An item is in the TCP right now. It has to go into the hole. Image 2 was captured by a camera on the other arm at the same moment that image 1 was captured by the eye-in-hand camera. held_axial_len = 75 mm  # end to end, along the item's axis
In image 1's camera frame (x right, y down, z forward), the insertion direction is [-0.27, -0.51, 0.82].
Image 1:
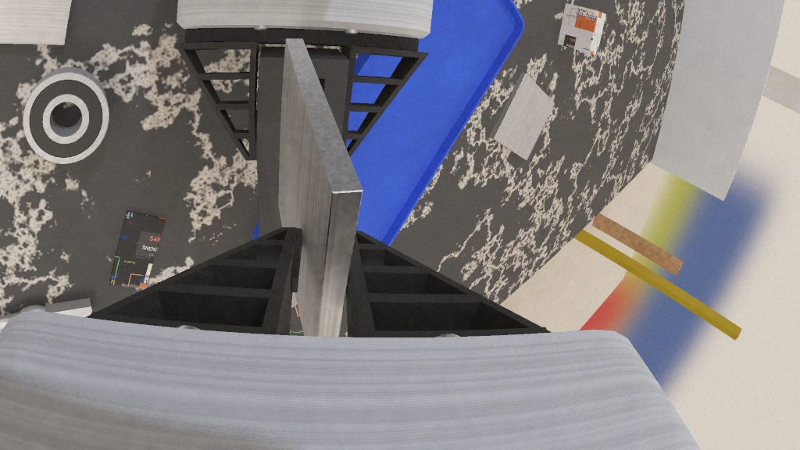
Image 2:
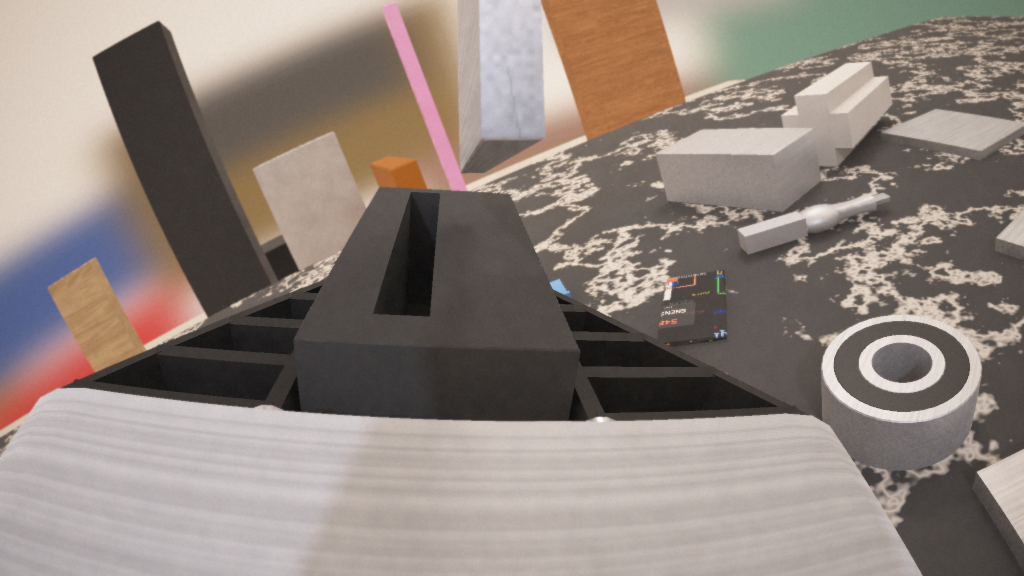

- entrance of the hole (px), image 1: (310, 163)
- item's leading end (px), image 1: (287, 131)
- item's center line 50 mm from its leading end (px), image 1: (310, 233)
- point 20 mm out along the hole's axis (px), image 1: (314, 185)
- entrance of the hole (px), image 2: (417, 233)
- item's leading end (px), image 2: (484, 163)
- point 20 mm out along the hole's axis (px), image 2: (422, 125)
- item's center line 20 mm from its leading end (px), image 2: (481, 30)
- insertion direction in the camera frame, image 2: [-0.09, 0.92, 0.38]
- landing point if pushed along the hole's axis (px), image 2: (475, 273)
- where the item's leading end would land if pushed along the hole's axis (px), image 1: (286, 117)
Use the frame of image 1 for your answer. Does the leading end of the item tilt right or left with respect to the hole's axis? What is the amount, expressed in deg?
left, 3 degrees
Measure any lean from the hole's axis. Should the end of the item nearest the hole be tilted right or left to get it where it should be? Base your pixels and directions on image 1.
right
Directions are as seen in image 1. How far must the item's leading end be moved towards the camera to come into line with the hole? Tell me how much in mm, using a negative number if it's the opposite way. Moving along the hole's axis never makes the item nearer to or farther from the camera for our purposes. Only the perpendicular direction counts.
-21
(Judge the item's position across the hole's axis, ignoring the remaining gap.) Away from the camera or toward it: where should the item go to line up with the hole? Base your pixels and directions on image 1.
Away from it
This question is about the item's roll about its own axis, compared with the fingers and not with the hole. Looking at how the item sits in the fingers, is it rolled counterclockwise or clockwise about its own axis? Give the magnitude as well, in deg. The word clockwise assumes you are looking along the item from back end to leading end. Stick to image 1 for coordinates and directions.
clockwise, 2 degrees
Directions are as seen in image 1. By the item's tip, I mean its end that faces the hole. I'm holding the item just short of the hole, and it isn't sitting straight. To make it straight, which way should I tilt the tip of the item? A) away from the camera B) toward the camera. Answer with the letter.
A
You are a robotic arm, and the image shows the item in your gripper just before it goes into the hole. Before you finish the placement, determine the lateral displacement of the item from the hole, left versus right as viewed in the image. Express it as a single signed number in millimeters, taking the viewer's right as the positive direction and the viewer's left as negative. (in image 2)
+10 mm
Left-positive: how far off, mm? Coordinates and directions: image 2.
-10 mm
